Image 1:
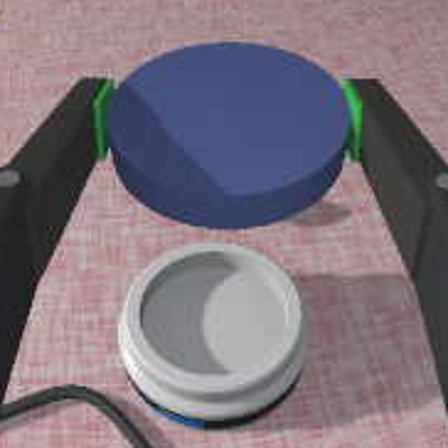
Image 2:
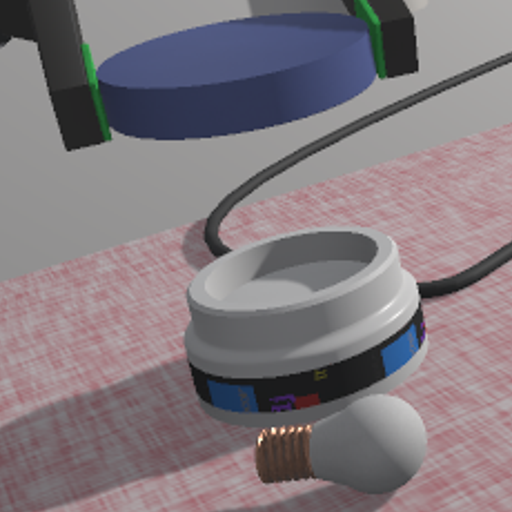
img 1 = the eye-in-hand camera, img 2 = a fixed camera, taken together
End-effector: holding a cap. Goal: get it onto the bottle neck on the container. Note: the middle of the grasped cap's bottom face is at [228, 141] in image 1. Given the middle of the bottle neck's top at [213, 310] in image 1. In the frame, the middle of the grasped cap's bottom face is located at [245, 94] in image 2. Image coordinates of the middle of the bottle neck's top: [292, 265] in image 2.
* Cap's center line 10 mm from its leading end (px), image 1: [228, 111]
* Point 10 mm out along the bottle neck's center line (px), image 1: [213, 293]
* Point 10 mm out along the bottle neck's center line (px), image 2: [284, 229]
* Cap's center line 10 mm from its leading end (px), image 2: [237, 53]
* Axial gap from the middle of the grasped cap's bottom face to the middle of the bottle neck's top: 52 mm
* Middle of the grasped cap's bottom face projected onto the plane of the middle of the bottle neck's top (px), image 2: [291, 296]
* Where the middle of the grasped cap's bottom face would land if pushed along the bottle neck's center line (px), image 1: [227, 255]
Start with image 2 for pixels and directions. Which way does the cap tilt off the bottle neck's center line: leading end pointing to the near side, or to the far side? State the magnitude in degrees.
2 degrees to the far side
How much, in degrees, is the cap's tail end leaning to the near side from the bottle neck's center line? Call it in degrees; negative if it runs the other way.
2
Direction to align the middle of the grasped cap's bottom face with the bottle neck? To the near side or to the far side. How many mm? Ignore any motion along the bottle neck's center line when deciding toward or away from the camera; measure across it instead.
21 mm to the far side
